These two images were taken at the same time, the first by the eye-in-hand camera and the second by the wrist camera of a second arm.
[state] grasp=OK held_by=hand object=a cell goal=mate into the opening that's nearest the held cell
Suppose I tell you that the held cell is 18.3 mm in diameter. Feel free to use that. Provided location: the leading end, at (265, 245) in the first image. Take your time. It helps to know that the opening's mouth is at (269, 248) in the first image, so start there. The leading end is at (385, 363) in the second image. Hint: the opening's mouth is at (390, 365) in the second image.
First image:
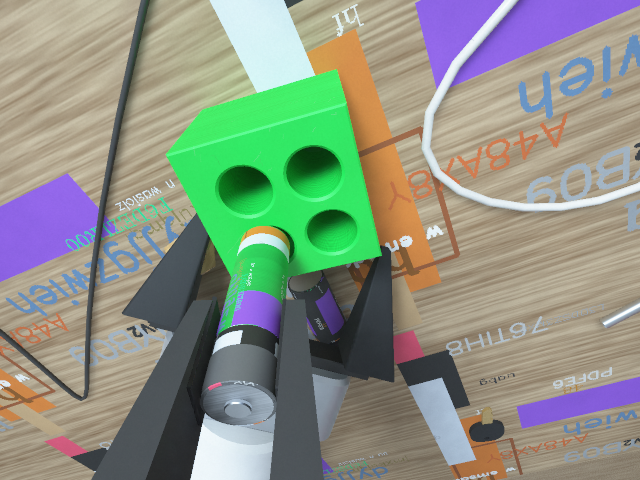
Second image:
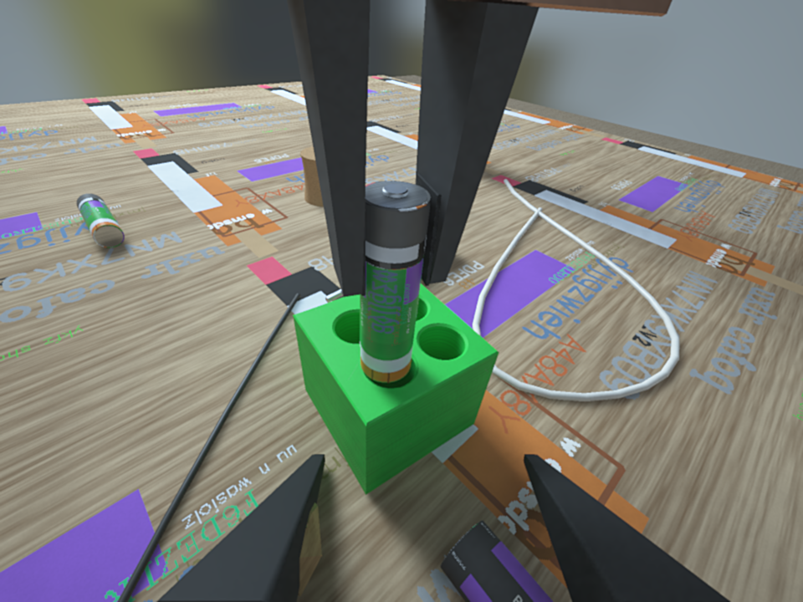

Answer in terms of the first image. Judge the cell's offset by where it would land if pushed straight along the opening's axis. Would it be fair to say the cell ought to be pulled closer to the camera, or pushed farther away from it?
pushed

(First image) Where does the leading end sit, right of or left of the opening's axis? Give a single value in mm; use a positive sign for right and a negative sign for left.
-1.8

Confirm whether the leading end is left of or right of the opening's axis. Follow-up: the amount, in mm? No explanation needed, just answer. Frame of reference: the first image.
Left, 1.8 mm

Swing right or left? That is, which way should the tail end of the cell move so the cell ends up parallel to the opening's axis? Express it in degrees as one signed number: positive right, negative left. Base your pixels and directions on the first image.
0
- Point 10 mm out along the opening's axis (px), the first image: (267, 264)
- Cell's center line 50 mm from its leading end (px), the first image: (247, 353)
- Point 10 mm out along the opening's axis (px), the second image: (392, 346)
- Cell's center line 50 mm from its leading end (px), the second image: (392, 244)
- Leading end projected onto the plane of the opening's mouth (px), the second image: (385, 363)
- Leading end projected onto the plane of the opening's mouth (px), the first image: (265, 245)
